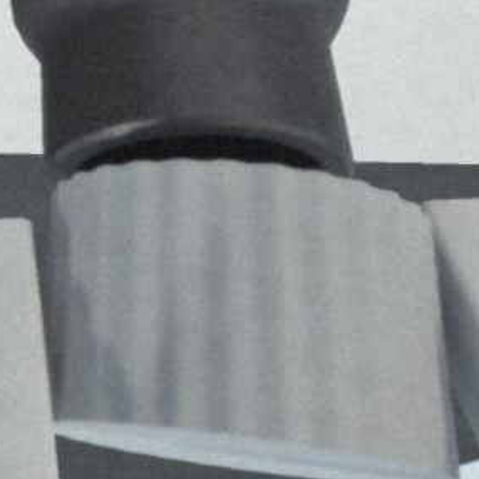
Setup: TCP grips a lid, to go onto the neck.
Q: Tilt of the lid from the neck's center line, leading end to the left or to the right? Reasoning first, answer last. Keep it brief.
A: Leading end at (232, 215)
20 mm back along its center line: (236, 419)
If it were straight, that would be at (258, 418)
The difference has a component of 21.9 px to the left
At about 10.51 px/mm, that's 21.9 / 10.51 = 2.1 mm
Its tail end leans asin(2.1 / 20) = 6° that way, so its leading end points to the right
Answer: Right
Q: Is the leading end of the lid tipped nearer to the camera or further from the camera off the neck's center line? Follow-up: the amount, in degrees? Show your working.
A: If it were straight, the lid would be seen about 72° from end-on
It's seen about 76° from end-on
Its tail end leans 76 - 72 = 4° further from the camera, so its leading end points nearer to the camera
Answer: Nearer, 4°
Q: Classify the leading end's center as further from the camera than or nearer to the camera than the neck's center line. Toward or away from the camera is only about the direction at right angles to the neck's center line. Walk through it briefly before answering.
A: Leading end at (232, 215), neck at (195, 182)
Gap along the axis ≈ 4.7 mm
Pushed straight on, it lands at (226, 173)
Its miss has a component of 8.3 px nearer to the camera
Scale that way ≈ 3.16 px/mm
Offset = 8.3 / 3.16 = 2.6 mm
Answer: Nearer
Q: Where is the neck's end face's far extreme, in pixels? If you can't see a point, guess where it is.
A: (202, 228)
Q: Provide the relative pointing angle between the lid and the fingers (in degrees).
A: 29°
